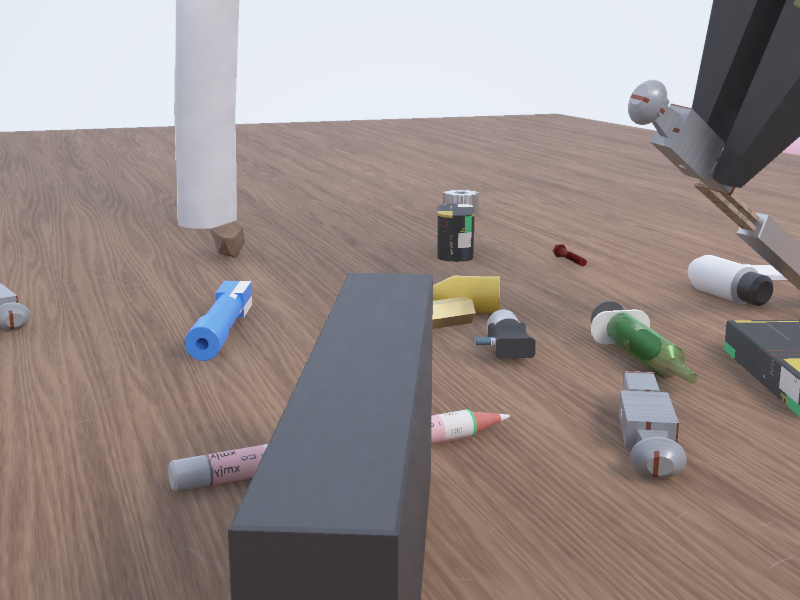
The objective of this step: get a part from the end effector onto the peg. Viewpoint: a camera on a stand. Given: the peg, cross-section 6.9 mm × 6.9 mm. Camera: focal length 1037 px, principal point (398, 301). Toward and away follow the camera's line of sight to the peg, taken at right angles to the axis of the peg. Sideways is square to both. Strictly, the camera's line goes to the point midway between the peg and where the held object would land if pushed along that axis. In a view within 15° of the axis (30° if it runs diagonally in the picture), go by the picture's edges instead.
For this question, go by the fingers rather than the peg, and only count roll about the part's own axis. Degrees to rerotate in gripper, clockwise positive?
+18°

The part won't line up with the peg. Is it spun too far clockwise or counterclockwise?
It's spun 7° too far clockwise.

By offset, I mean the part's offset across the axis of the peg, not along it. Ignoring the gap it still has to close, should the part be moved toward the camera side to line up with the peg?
No
